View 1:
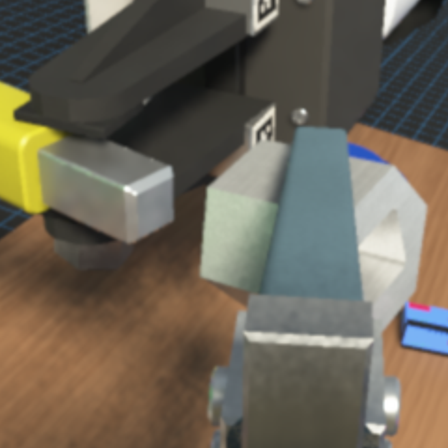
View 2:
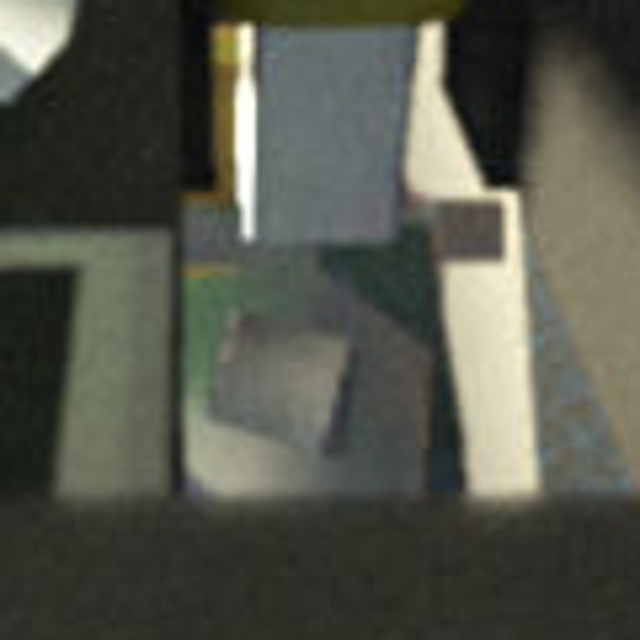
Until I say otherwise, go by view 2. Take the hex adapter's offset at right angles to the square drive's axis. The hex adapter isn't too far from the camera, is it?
No, it isn't.
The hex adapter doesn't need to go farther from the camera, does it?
Yes, it does.
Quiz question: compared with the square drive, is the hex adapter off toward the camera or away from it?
Toward it
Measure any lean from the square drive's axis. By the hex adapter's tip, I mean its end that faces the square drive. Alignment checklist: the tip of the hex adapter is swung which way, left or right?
right
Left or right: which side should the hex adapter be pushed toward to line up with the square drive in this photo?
right
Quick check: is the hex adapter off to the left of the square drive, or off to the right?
It's off to the left.
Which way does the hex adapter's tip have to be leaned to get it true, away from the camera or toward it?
Toward
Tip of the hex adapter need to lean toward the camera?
Yes
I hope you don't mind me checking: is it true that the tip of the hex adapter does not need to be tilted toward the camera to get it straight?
No
